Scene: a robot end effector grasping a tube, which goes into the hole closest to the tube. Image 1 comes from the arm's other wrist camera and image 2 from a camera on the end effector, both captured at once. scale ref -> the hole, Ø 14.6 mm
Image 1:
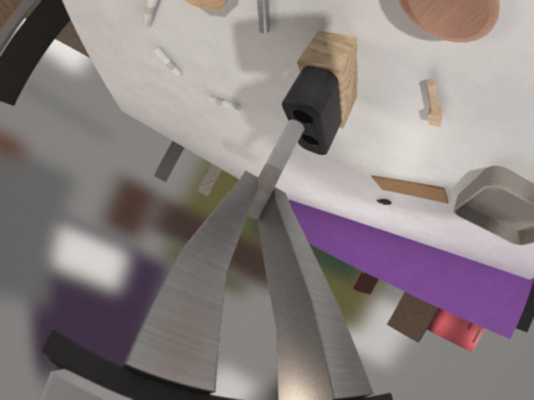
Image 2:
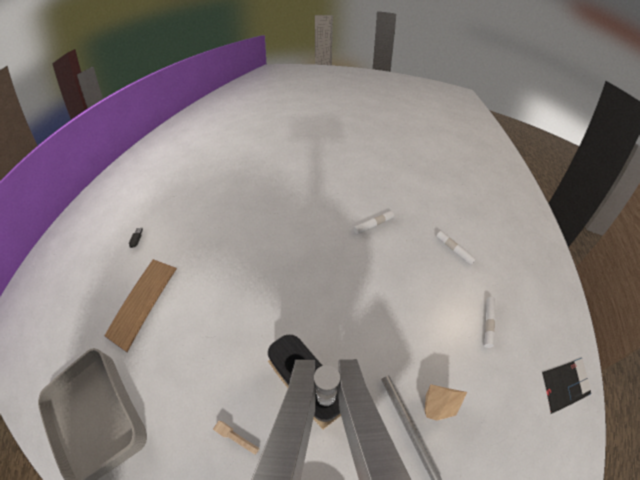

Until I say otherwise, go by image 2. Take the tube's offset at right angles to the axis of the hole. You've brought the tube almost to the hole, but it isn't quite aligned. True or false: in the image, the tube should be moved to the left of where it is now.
True
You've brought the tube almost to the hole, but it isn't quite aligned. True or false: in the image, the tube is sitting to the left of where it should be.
False
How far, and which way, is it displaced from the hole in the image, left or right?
1 mm right
